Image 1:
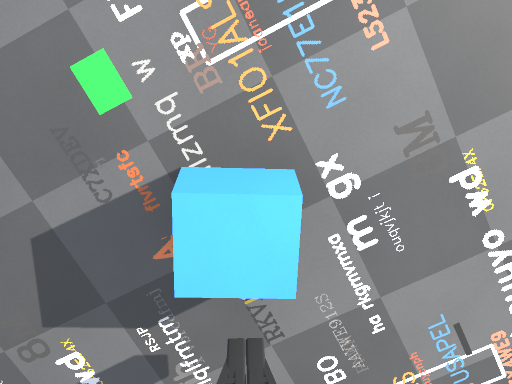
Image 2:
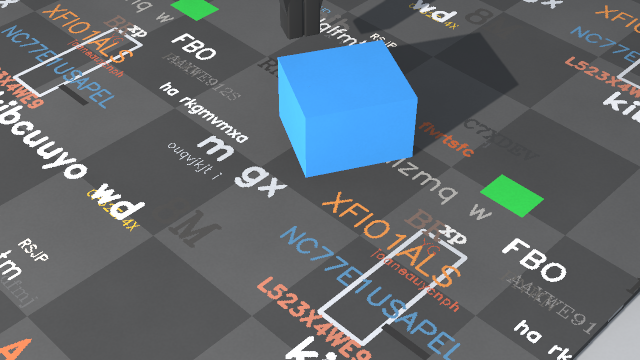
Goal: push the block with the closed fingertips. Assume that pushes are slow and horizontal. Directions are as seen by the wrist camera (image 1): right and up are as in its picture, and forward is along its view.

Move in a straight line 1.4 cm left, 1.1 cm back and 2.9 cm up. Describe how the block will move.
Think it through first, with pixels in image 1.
The push goes from (245, 350) to (200, 269).
In image 1, it goes mostly up.
The center of mass is at (236, 230). Projected to the push's height, it's at (236, 237).
The push's line passes left of the center of mass.
Pushing up, left of the center of mass, turns it clockwise.
Answer: It slides, and turns clockwise by about 15° (seen from above).

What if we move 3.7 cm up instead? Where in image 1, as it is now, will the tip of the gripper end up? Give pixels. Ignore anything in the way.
(245, 239)

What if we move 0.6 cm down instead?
(245, 369)
